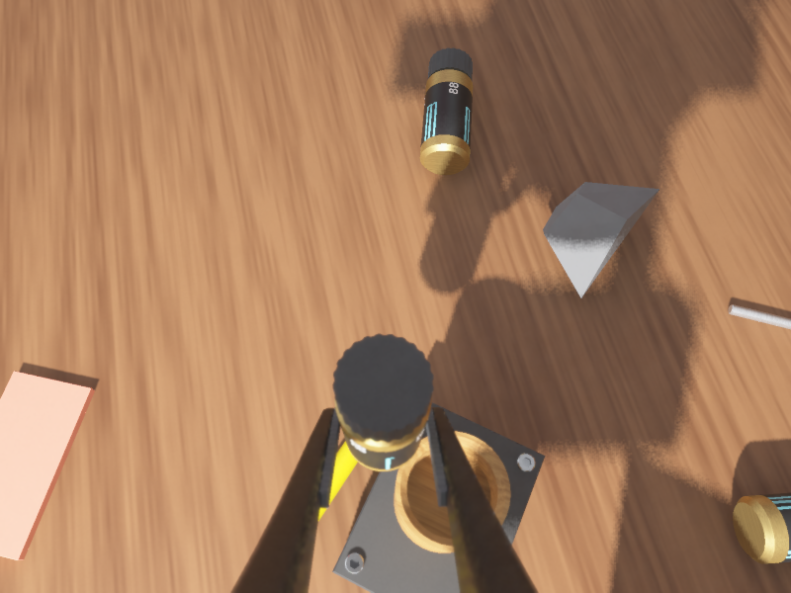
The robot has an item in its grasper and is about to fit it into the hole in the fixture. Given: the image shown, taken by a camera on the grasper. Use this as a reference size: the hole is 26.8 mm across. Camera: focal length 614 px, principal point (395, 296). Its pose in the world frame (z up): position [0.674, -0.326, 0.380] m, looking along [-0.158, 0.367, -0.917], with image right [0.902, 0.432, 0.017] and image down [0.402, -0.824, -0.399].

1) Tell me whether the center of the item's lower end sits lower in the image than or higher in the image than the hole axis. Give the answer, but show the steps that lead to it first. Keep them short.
Leading end at (383, 433), hole at (453, 489)
Gap along the axis ≈ 1.6 mm
Pushed straight in, it lands at (383, 434)
Its miss has a component of 54.2 px up in the image
Scale that way ≈ 3.47 px/mm
Offset = 54.2 / 3.47 = 15.6 mm
=> higher
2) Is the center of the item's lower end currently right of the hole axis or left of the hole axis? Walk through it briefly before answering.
Leading end at (383, 433), hole at (453, 489)
Gap along the axis ≈ 1.6 mm
Pushed straight in, it lands at (383, 434)
Its miss has a component of 68.9 px left
Scale that way ≈ 3.39 px/mm
Offset = 68.9 / 3.39 = 20.3 mm
=> left
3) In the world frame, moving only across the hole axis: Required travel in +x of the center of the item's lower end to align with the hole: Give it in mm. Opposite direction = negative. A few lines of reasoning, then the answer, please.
Move right ≈ 20.3 mm, along [0.90, 0.43, 0.00]
Move down in the image ≈ 15.6 mm, along [0.43, -0.90, 0.00]
x: 20.3 × 0.9 + 15.6 × 0.43 = 25.0 mm
=> 25.0
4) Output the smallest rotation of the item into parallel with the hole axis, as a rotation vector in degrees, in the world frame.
[0, 0, 0]
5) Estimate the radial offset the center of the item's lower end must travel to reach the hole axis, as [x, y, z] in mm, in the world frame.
[25.1, -5.3, 0.0]
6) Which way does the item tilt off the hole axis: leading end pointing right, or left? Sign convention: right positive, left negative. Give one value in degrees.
0
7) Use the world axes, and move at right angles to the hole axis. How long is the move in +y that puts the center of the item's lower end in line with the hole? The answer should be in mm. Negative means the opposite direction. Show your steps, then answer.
Move right ≈ 20.3 mm, along [0.90, 0.43, 0.00]
Move down in the image ≈ 15.6 mm, along [0.43, -0.90, 0.00]
y: 20.3 × 0.43 + 15.6 × -0.9 = -5.3 mm
=> -5.3
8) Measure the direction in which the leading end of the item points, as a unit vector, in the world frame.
[0.00, 0.00, -1.00]
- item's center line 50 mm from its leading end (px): (383, 391)
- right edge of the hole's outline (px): (498, 489)
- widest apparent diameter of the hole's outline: 97 px
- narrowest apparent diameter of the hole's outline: 91 px
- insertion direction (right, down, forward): [-0.02, 0.40, 0.92]
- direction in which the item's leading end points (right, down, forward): [-0.02, 0.39, 0.92]
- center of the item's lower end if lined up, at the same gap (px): (453, 488)
